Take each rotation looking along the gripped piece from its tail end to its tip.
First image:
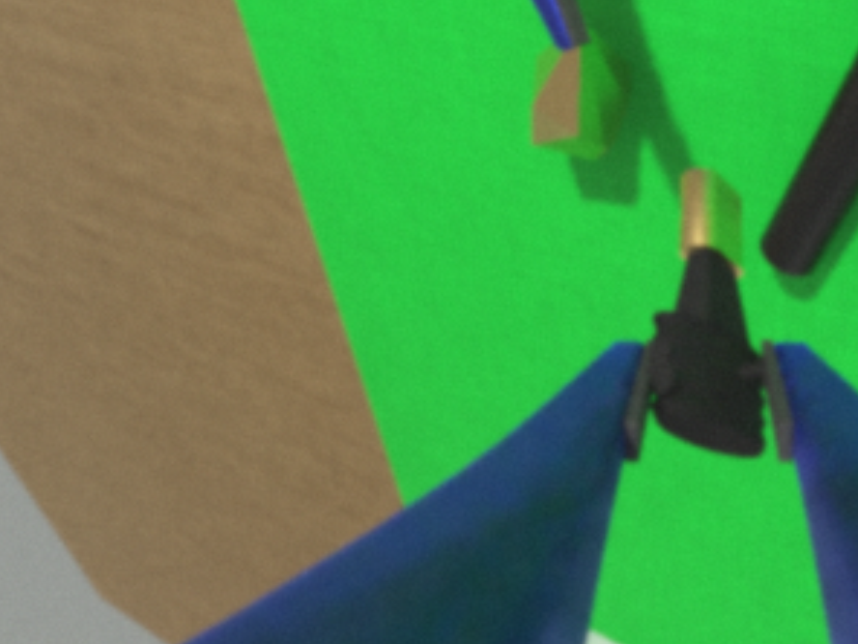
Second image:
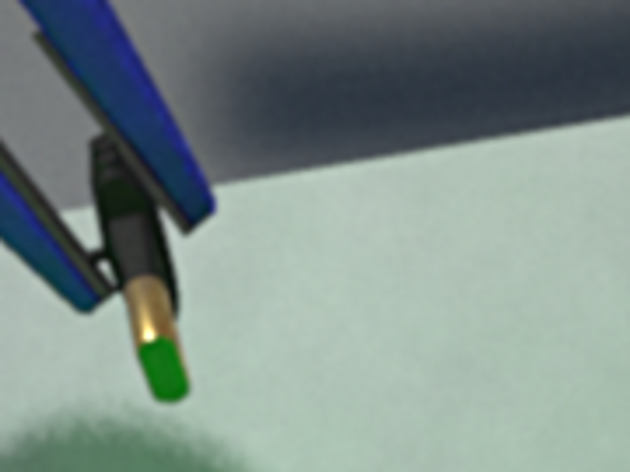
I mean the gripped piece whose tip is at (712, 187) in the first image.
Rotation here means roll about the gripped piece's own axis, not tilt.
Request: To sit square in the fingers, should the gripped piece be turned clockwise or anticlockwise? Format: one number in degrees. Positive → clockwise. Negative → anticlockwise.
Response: +26
